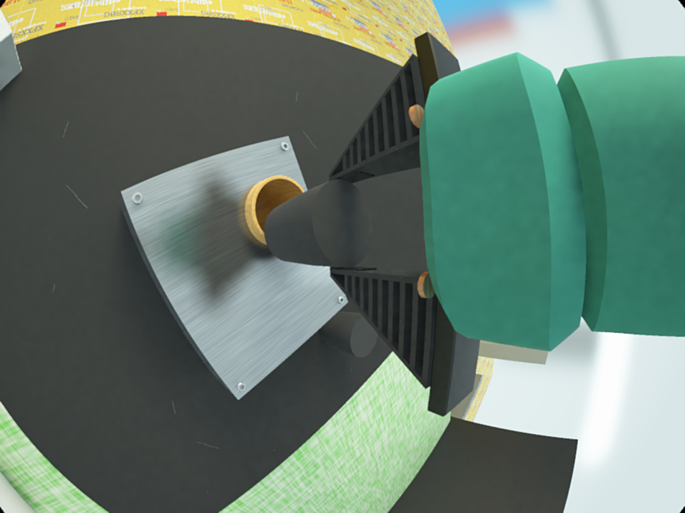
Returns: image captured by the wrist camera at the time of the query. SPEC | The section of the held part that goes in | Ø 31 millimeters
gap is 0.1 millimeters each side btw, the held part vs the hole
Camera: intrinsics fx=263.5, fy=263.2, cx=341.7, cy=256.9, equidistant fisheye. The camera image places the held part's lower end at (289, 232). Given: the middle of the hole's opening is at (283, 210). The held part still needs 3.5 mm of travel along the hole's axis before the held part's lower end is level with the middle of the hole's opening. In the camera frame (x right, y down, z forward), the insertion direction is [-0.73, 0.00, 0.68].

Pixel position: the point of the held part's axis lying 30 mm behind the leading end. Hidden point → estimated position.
(335, 224)
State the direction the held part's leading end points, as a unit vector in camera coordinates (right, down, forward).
[-0.73, 0.04, 0.68]
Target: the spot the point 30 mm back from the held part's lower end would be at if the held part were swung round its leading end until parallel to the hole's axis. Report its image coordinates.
(335, 227)
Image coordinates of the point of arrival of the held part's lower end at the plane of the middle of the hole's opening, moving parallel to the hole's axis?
(284, 233)
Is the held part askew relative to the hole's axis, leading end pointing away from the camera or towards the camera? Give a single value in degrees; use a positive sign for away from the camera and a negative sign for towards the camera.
-1
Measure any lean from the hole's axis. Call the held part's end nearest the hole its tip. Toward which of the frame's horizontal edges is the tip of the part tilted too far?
Toward the bottom edge
